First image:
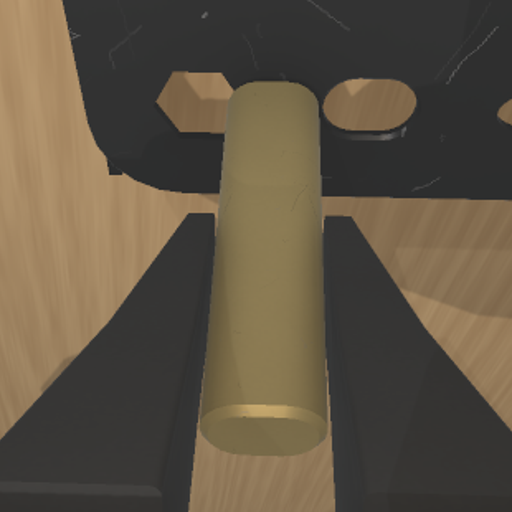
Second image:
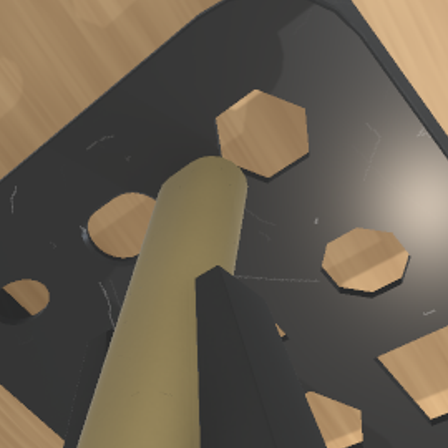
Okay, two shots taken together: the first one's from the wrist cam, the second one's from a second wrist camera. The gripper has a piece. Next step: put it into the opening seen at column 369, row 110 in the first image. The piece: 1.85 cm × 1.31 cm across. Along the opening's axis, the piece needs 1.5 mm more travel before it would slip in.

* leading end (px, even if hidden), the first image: (273, 106)
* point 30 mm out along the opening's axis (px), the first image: (378, 215)
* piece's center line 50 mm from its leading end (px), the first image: (267, 292)
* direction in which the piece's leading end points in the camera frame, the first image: [0.04, -0.79, 0.61]
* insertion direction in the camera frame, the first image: [0.04, -0.81, 0.58]
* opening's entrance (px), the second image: (126, 230)
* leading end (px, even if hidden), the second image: (202, 190)
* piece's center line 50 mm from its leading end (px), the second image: (160, 366)
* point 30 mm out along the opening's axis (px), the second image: (89, 319)
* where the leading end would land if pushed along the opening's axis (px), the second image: (204, 187)
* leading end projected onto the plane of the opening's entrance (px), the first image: (273, 101)
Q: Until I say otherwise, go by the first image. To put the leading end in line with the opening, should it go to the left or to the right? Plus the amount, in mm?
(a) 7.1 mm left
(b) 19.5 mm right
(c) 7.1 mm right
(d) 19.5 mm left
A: b
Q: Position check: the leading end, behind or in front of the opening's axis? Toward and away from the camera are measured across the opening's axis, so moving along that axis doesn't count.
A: in front
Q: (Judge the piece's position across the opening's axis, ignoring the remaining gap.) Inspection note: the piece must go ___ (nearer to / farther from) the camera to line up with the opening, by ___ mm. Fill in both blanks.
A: Farther from, 3.6 mm
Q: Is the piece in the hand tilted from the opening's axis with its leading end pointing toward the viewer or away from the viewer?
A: away
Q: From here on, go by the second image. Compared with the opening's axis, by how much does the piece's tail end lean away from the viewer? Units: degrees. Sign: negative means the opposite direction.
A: +1
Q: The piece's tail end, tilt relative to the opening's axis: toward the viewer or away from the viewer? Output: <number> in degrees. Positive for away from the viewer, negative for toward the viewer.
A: +1
